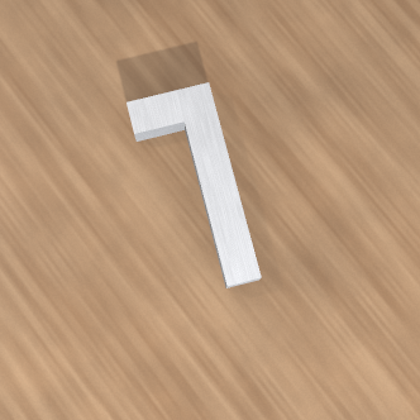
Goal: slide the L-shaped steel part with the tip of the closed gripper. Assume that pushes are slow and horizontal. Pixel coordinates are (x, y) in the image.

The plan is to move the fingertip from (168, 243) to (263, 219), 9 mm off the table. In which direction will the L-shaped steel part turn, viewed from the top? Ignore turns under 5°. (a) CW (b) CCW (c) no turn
b
